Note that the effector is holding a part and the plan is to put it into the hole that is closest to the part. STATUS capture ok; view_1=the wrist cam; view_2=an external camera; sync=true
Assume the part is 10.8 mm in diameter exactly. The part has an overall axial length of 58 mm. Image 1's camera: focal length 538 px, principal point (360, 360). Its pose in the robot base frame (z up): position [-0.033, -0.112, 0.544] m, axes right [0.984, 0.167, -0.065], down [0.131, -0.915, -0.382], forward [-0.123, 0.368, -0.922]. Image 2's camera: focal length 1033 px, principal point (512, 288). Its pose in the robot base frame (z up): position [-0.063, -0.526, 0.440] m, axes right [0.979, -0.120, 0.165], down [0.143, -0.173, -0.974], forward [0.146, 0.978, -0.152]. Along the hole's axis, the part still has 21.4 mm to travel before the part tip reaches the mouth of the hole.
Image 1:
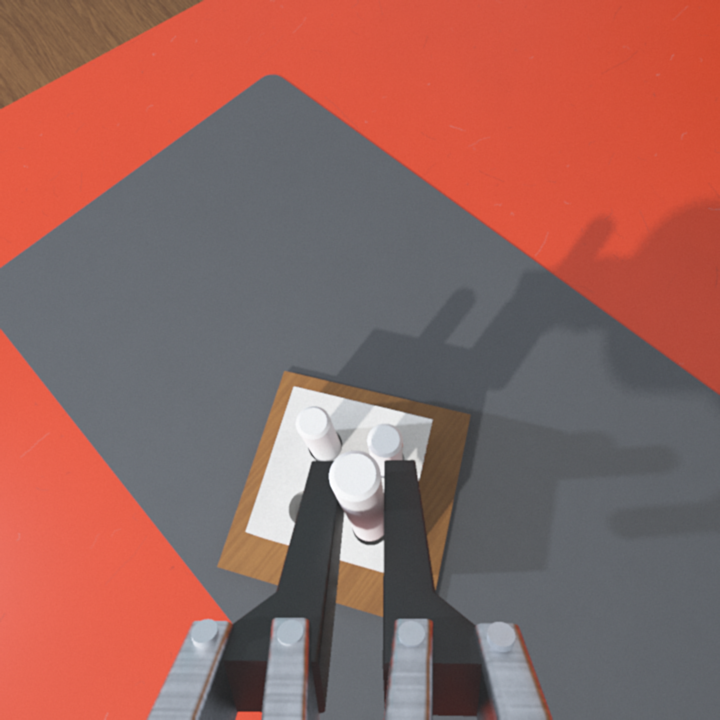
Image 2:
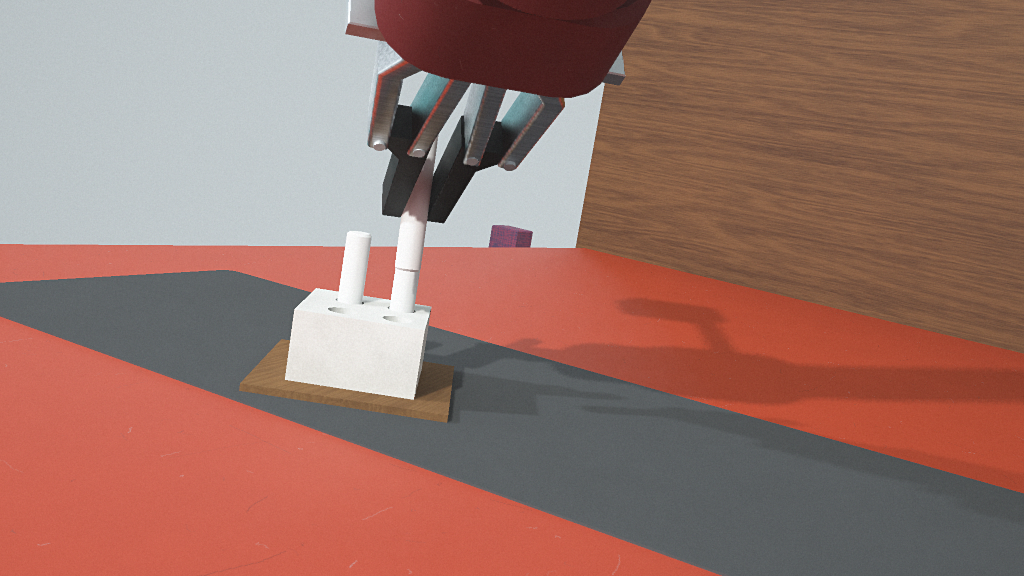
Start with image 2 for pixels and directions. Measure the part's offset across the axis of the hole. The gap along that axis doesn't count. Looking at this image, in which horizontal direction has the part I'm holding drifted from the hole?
To the right.

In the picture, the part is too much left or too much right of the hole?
Too much right

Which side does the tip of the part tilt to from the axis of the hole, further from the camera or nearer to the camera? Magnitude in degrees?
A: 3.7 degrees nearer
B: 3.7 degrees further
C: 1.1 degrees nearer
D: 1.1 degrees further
A

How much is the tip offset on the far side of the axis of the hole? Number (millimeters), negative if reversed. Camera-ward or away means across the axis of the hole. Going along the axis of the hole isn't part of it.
-0.8

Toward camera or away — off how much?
0.8 mm toward the camera.
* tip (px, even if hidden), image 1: (370, 522)
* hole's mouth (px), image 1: (370, 526)
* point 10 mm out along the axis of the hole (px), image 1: (369, 523)
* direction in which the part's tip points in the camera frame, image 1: [0.07, 0.44, 0.89]
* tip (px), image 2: (407, 270)
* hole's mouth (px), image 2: (397, 319)
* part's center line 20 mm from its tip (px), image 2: (413, 223)
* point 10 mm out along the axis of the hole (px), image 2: (400, 296)
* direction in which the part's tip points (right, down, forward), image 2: [-0.14, 0.99, 0.09]
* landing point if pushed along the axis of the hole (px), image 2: (399, 320)
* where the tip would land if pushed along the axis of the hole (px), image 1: (373, 529)
